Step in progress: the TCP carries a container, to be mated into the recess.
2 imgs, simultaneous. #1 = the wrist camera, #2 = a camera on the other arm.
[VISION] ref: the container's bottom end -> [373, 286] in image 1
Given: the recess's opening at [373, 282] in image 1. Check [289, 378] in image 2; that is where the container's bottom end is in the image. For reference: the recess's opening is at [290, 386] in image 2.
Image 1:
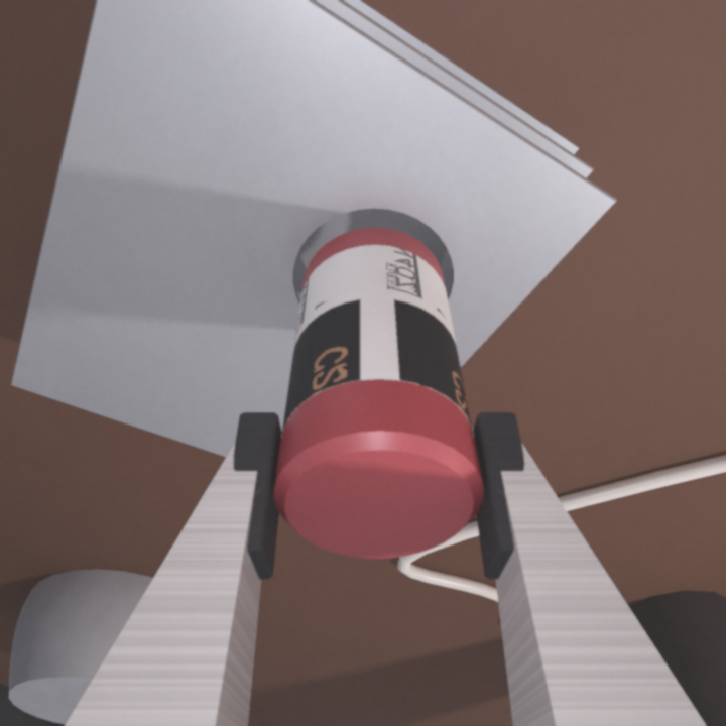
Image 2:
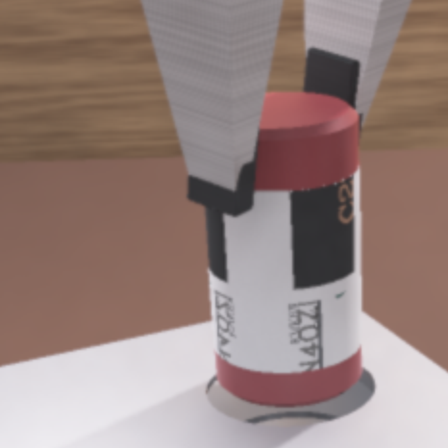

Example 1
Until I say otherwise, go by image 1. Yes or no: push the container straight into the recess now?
Yes. It's lined up and straight, so guide it straight in.
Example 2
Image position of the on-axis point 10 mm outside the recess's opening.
[373, 305]
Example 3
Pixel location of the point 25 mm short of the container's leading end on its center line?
[374, 349]
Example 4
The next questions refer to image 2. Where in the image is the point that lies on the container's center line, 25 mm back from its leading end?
[285, 283]
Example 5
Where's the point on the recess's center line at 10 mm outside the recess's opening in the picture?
[289, 350]
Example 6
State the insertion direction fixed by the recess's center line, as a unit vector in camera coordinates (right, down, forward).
[0.03, 0.90, 0.44]
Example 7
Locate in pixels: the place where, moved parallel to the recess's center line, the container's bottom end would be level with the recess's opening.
[289, 386]
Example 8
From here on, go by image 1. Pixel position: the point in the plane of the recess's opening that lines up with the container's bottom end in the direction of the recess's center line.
[373, 281]
